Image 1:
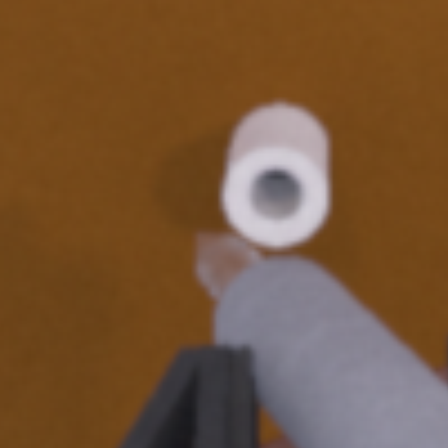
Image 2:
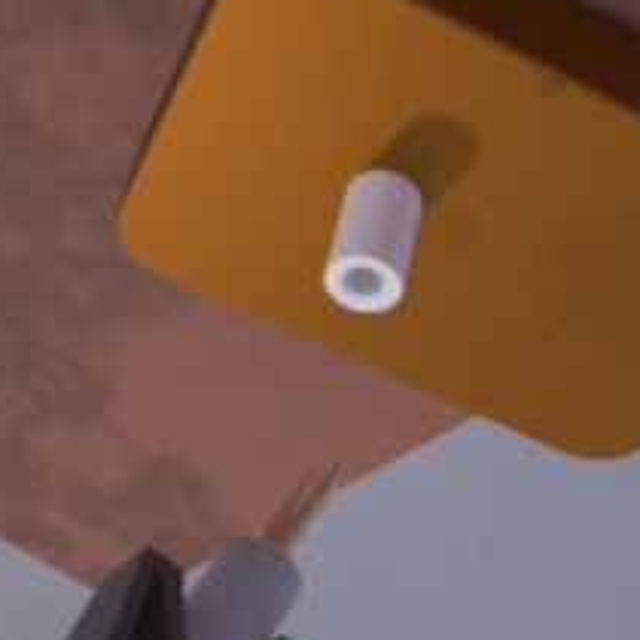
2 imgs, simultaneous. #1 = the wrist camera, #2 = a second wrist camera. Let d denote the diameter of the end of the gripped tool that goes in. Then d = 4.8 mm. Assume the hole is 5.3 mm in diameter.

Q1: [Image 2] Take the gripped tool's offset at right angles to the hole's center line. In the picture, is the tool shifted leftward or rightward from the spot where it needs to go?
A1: It's shifted rightward.
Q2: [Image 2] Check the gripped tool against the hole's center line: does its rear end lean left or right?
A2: Left
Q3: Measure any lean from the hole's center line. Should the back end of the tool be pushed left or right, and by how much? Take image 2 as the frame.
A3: Right, 15°
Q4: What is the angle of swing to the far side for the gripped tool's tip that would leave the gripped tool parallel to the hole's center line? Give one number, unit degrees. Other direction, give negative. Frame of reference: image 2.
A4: -12
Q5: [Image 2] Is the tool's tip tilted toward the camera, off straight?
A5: No.
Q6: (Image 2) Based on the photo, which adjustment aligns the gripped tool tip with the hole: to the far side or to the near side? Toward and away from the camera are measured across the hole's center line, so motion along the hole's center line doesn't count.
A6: Near side
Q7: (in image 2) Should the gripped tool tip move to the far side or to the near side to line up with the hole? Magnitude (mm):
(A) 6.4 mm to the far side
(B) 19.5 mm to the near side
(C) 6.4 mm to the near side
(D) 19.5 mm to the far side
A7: C
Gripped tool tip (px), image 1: (200, 237)
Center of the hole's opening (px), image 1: (276, 196)
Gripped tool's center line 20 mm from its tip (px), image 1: (271, 312)
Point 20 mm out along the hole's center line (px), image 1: (269, 266)
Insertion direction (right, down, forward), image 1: [-0.05, -0.35, 0.93]
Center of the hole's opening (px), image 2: (363, 284)
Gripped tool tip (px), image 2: (338, 458)
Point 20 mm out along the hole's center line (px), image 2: (332, 408)
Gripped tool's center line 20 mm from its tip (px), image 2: (268, 560)
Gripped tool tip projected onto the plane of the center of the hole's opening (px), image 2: (371, 320)
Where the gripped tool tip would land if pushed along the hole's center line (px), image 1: (214, 161)
